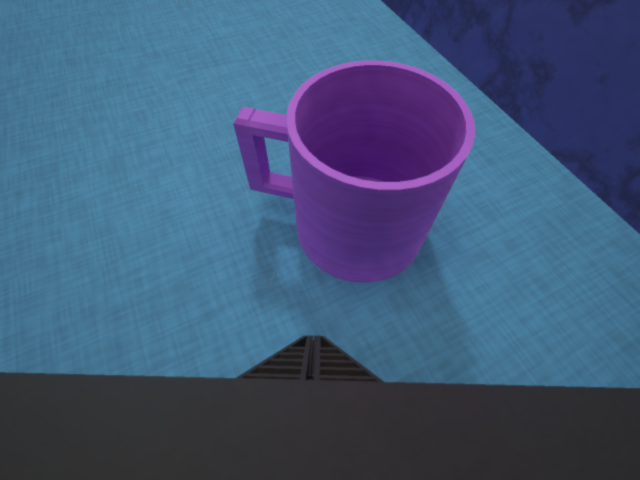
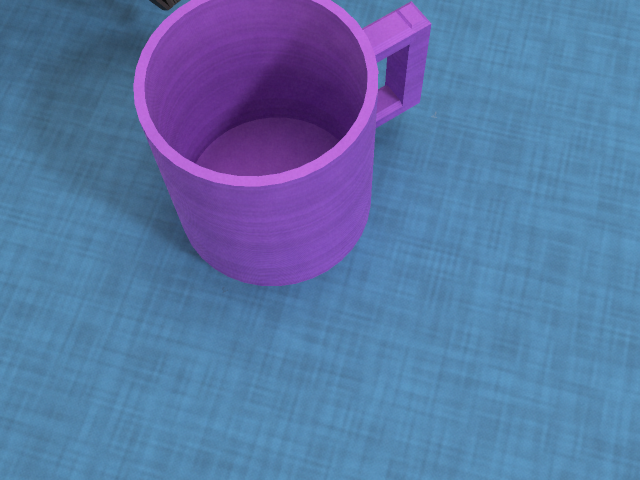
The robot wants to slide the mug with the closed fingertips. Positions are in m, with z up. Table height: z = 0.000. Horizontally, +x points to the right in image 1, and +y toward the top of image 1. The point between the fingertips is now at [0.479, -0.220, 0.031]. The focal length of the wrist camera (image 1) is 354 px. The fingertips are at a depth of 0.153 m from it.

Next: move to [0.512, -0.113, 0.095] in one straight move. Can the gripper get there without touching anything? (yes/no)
no

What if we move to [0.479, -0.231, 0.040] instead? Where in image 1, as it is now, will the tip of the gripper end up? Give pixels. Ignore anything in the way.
[311, 362]

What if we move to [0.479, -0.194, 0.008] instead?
[314, 302]

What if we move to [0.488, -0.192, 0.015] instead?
[331, 294]

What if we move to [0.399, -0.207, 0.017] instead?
[148, 321]

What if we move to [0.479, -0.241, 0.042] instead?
[312, 388]

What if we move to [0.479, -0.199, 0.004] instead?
[314, 315]

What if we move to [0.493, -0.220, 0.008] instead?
[342, 354]
